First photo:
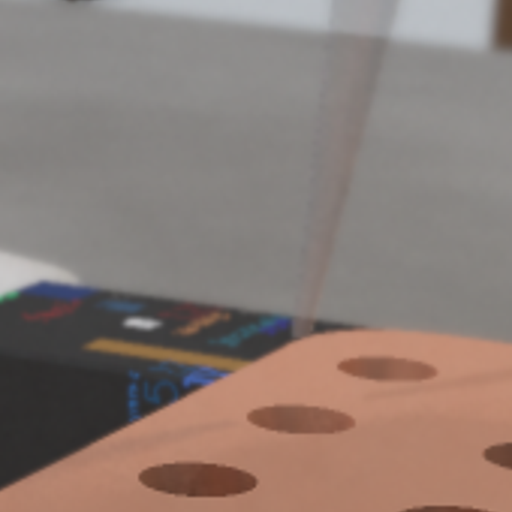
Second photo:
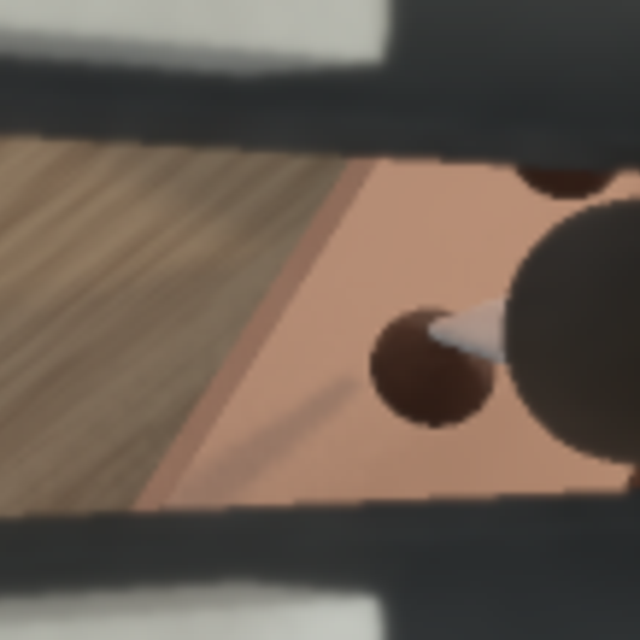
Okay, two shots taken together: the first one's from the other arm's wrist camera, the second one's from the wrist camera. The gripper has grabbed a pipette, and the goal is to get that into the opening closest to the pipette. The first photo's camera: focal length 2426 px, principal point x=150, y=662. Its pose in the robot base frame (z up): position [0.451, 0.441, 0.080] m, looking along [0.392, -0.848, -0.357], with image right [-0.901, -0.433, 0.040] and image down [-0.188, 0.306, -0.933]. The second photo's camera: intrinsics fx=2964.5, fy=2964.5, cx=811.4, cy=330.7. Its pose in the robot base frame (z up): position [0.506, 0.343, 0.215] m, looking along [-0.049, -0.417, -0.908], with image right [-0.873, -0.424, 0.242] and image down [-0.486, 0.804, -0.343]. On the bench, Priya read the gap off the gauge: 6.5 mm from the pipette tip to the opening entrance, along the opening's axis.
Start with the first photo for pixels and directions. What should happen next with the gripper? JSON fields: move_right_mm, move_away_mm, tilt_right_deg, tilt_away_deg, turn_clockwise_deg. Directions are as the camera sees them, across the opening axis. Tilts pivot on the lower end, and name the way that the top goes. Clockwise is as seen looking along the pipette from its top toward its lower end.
{"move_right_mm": 0.4, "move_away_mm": -0.1, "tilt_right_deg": -6, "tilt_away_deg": 19, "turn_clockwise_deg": 0}
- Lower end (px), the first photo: x=300, y=334
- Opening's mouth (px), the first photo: x=301, y=419
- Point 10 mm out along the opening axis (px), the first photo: x=309, y=289
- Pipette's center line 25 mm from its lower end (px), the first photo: x=360, y=27
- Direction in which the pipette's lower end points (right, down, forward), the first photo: [-0.12, 0.75, 0.65]
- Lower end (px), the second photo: x=440, y=330
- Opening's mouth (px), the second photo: x=433, y=367
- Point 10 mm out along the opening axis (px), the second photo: x=453, y=314
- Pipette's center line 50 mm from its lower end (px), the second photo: x=638, y=331
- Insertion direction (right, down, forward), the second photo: [-0.24, 0.34, 0.91]
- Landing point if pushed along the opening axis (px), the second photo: x=427, y=364
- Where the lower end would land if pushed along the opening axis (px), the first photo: x=295, y=418
